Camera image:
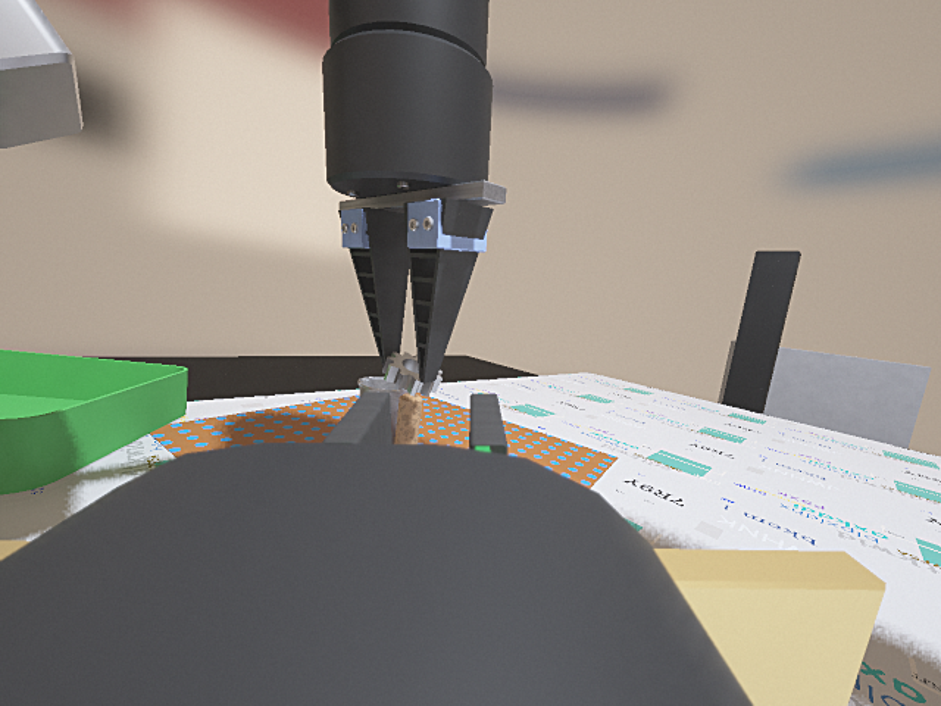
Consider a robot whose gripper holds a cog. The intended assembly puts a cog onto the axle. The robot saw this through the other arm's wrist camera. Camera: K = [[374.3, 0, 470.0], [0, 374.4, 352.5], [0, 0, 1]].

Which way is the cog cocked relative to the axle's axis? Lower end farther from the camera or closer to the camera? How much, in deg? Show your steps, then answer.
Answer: If it were straight, the cog would be seen about 77° from end-on
It's seen about 63° from end-on
Its top leans 77 - 63 = 14° closer to the camera, so its lower end points farther from the camera
So: 14° farther
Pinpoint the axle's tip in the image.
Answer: (411, 395)
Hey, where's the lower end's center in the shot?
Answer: (410, 380)
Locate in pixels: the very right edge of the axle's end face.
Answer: (420, 396)
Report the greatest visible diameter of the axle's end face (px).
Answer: 17
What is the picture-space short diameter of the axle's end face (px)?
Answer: 4
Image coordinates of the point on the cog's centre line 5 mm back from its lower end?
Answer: (413, 371)
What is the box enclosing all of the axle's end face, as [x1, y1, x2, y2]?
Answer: [402, 393, 420, 398]
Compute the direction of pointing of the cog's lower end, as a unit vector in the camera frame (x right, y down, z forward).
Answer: [-0.38, 0.86, 0.33]
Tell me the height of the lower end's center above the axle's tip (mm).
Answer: 14.2
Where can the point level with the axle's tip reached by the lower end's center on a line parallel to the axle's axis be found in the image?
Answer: (406, 408)
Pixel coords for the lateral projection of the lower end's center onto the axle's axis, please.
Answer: (414, 370)
